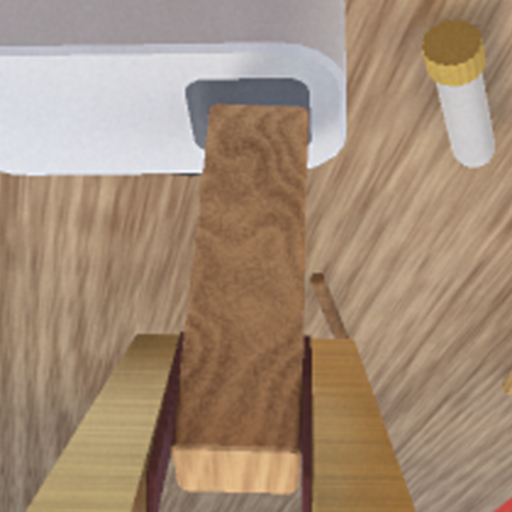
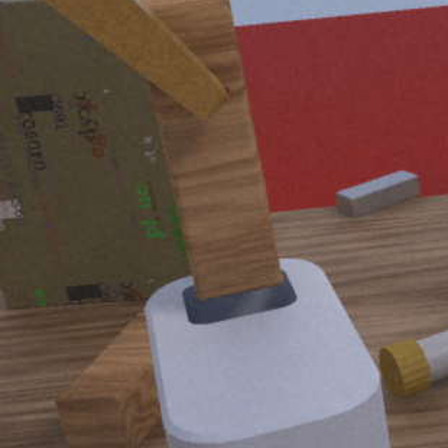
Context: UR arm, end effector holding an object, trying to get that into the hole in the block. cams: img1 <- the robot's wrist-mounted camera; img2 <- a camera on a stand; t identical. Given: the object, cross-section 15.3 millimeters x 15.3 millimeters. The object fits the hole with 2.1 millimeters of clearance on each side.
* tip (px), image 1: (259, 133)
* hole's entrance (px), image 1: (250, 117)
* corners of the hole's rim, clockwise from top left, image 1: (182, 79), (308, 77), (312, 151), (196, 153)
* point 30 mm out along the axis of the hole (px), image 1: (239, 288)
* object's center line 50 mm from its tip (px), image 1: (237, 458)
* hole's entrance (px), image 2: (238, 295)
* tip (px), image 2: (238, 277)
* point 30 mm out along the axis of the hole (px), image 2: (207, 139)
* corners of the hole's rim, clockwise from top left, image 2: (180, 287), (282, 265), (300, 303), (190, 328)
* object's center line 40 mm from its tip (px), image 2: (194, 65)
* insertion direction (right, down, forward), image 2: [0.08, 0.91, 0.41]
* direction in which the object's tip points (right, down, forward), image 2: [0.09, 0.90, 0.42]
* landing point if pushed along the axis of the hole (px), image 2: (241, 291)
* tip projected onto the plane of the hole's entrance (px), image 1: (260, 119)

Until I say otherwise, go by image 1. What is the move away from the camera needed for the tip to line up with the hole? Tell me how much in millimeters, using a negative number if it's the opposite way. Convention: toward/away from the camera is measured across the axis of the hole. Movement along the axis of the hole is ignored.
-0.5

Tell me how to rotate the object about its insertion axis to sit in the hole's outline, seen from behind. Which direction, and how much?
Counterclockwise, 4 degrees

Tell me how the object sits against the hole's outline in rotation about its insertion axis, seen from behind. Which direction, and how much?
Clockwise, 4 degrees

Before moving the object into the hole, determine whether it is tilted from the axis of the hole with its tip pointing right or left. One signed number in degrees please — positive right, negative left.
1

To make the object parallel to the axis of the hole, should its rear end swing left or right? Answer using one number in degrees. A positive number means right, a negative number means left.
1

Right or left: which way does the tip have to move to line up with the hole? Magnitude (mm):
left, 1.7 mm

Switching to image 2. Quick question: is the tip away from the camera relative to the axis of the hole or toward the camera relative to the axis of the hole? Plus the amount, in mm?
away, 1.7 mm

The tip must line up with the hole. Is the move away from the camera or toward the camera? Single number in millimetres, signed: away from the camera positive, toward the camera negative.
-1.7
